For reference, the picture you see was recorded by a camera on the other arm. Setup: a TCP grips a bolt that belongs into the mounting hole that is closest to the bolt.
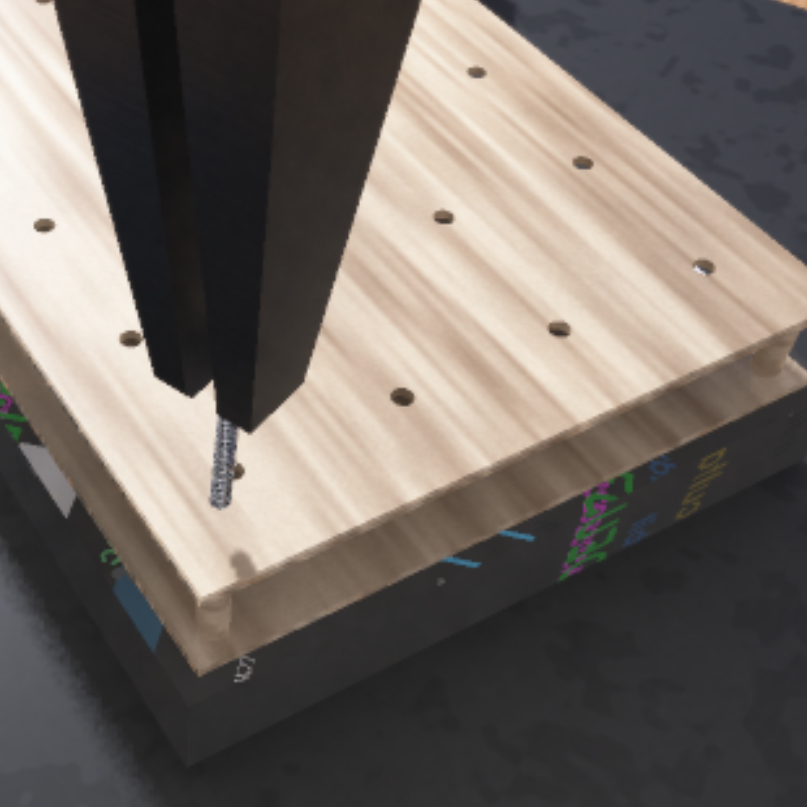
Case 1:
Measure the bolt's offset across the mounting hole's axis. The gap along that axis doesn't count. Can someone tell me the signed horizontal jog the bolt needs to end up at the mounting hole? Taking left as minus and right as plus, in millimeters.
+1.3 mm
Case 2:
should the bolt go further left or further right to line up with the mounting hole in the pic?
further right
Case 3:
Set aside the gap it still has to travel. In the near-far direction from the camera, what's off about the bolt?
It's too near the camera.
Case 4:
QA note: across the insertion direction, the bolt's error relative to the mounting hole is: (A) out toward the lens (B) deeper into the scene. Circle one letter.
A
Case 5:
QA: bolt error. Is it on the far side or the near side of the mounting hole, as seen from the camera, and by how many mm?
Near side, 8.8 mm
